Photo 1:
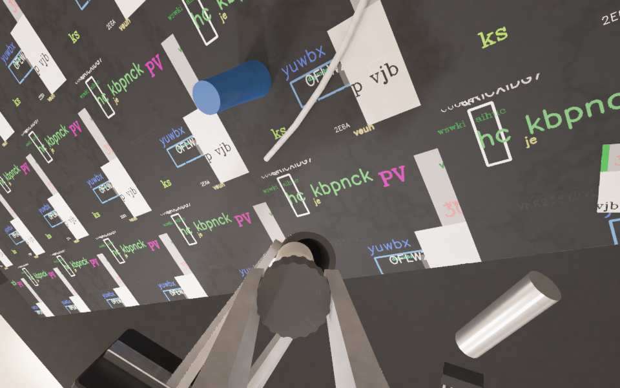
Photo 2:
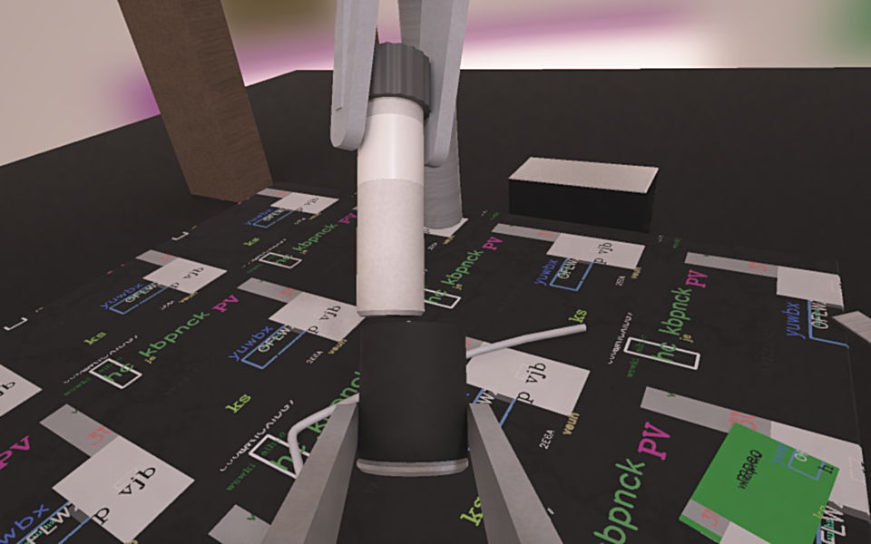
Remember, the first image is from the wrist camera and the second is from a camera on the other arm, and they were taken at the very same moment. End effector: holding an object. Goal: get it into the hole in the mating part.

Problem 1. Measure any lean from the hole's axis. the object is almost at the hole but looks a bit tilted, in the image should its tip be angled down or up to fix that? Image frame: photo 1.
its tip should be angled down.
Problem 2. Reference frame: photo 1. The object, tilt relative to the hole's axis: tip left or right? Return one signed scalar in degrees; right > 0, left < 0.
4
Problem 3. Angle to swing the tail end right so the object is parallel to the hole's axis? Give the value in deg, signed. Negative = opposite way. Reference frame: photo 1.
4
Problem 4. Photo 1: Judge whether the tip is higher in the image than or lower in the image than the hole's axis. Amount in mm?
0.5 mm higher
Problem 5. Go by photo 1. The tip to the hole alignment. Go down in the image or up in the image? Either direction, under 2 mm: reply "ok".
ok
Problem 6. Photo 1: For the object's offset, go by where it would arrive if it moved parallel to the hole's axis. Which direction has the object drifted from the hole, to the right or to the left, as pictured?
It has drifted to the left.
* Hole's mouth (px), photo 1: (307, 260)
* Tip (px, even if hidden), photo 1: (294, 259)
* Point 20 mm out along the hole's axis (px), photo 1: (313, 264)
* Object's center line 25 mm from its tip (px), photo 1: (294, 272)
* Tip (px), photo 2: (390, 316)
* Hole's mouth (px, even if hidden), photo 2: (413, 329)
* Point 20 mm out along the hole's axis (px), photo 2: (413, 244)
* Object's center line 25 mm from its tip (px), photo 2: (390, 206)
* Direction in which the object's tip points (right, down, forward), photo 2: [0.01, 0.99, -0.12]
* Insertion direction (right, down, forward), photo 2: [0.00, 0.97, -0.23]
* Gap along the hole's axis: 2.5 mm
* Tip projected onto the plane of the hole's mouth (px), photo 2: (390, 327)
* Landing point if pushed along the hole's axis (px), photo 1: (294, 259)
